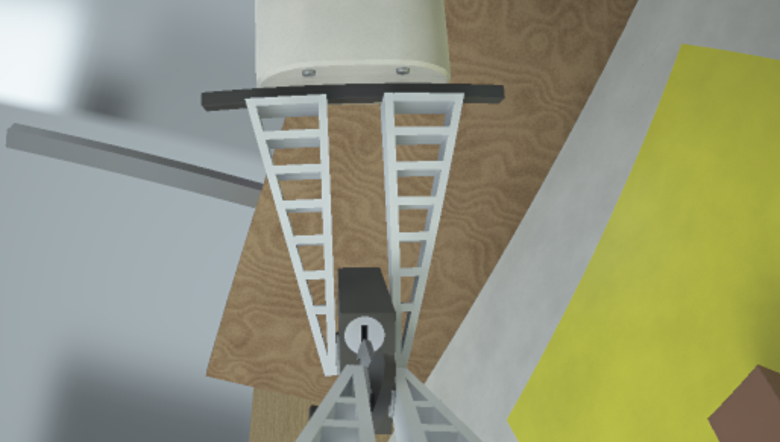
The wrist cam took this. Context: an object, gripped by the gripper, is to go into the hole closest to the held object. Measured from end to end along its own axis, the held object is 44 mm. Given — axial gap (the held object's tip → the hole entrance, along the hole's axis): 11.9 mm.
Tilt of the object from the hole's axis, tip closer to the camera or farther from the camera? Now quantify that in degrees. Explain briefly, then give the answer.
If it were straight, the object would be seen about 21° from end-on
It's seen about 22° from end-on
Its rear end leans 22 - 21 = 1° farther from the camera, so its tip points closer to the camera
Answer: Closer, 1°
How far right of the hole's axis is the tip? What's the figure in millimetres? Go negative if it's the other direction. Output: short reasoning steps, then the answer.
Tip at (362, 347), hole at (364, 335)
Gap along the axis ≈ 11.9 mm
Pushed straight in, it lands at (360, 335)
Its miss has a component of 3.6 px left
Scale that way ≈ 2.91 px/mm
Offset = 3.6 / 2.91 = 1.2 mm
Answer: -1.2
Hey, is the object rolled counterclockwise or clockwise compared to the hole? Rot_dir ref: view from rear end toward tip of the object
Clockwise
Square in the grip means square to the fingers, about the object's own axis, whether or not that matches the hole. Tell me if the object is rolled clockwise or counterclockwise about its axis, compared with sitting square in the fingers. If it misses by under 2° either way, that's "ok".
Clockwise
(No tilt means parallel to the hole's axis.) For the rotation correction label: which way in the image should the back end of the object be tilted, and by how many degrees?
Left, 3°
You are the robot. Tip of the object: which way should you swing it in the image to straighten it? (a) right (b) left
a
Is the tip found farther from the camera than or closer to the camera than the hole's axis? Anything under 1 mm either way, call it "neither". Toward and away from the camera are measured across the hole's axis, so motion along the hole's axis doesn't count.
neither
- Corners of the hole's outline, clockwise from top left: (360, 324), (368, 324), (368, 346), (360, 346)
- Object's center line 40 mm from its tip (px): (378, 402)
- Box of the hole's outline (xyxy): [360, 324, 368, 346]
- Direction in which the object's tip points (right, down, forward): [-0.03, -0.33, 0.94]
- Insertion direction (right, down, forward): [0.02, -0.33, 0.94]
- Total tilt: 3°
